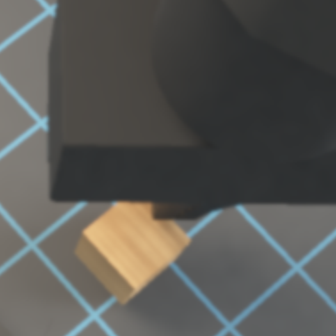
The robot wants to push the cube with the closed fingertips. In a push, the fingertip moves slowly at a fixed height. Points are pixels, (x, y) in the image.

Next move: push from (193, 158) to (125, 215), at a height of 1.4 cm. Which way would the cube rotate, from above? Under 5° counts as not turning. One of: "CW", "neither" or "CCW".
CCW
